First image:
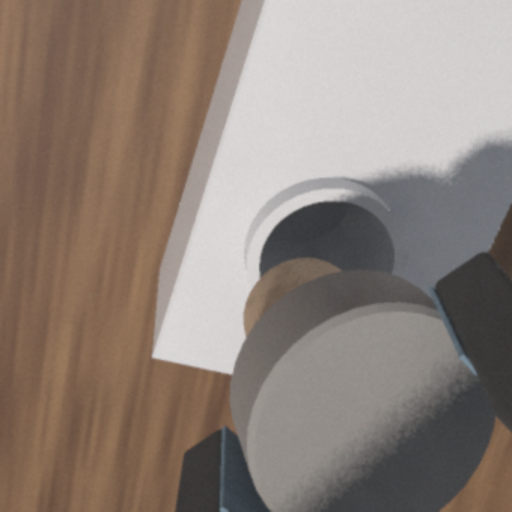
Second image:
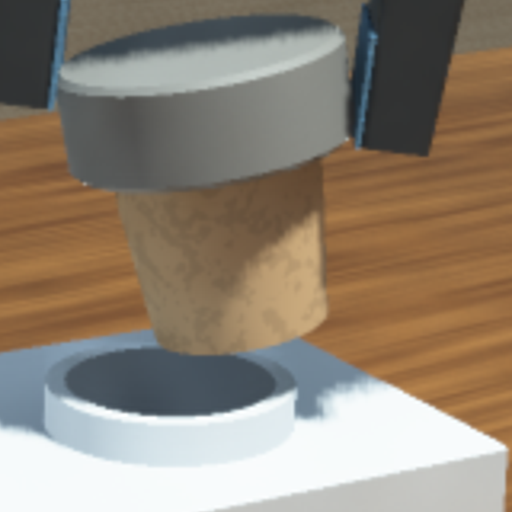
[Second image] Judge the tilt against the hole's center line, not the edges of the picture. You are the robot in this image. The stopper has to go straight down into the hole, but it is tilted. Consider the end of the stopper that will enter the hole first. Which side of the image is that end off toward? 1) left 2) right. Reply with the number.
2
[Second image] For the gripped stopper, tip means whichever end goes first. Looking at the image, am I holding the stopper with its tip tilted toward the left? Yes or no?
No
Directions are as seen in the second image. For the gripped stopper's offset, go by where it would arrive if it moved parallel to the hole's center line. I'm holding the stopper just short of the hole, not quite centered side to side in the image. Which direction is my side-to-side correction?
Leftward.
